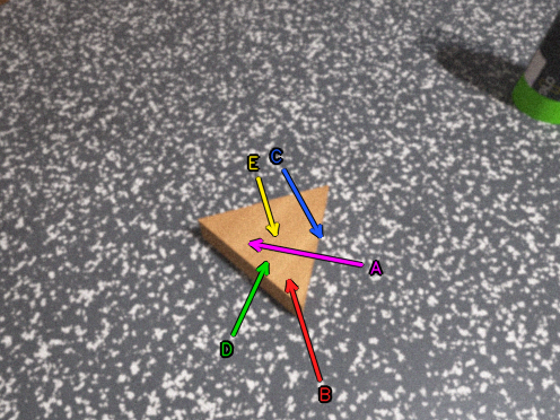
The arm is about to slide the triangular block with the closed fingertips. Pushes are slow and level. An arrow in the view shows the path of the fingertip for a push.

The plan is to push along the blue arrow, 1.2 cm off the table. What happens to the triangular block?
It slides, and turns clockwise by about 50° (seen from above).

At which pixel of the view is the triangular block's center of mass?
(276, 242)

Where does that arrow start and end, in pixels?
From (284, 170) to (320, 235)
